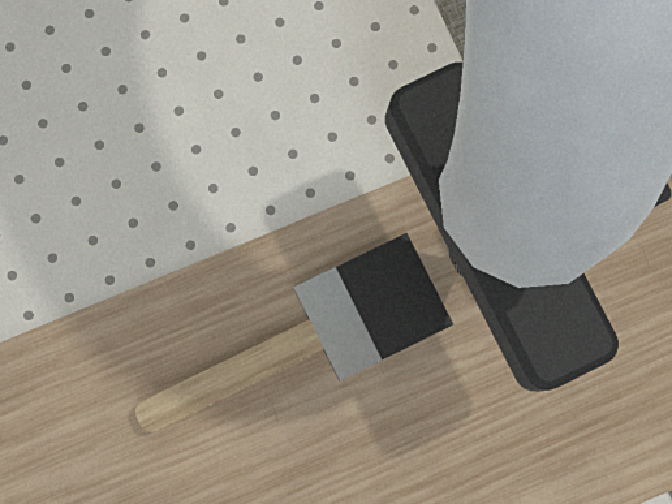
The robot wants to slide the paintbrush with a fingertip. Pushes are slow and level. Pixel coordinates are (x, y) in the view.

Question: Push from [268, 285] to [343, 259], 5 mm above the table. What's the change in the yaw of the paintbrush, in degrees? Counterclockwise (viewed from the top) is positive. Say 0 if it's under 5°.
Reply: 0
